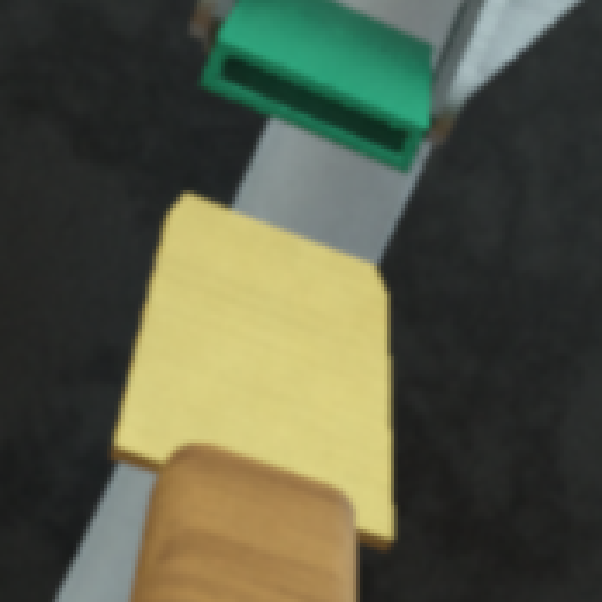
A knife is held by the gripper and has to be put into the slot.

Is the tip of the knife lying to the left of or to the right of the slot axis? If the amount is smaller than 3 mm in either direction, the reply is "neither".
neither
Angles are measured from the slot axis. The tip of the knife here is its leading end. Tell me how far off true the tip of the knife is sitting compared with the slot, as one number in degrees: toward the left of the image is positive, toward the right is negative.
2°
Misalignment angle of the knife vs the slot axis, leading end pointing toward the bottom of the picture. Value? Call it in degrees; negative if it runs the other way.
-6
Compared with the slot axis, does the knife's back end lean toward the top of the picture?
No
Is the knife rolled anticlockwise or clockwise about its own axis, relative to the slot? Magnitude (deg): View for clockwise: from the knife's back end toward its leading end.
0°
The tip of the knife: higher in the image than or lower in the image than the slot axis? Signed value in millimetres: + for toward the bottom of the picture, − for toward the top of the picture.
0.4
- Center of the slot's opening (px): (314, 106)
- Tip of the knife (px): (280, 232)
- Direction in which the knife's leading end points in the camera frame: [-0.13, -0.50, 0.86]
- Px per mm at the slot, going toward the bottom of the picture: 6.7
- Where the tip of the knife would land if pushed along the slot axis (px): (316, 109)
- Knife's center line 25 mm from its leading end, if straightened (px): (261, 299)
